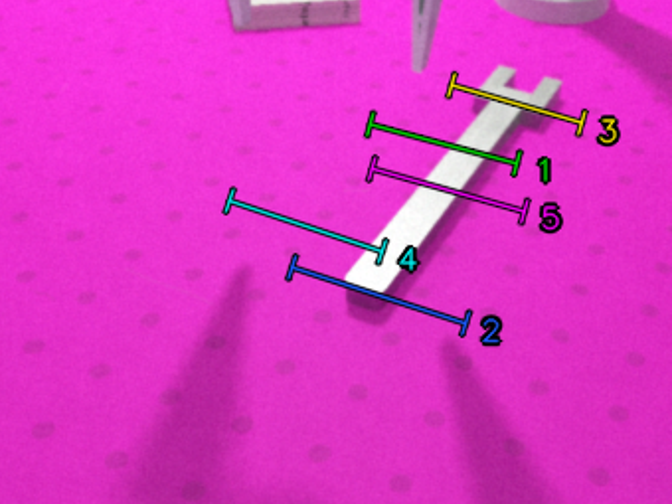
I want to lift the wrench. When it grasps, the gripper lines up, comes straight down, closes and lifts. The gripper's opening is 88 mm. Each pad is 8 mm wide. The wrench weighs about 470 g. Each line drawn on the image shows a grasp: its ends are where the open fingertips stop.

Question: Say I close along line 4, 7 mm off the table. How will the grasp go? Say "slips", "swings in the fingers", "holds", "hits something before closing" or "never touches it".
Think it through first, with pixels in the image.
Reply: Open fingertips: [229, 200] and [382, 251]
Way in: a finger hits the wrench at [385, 239].
Answer: hits something before closing
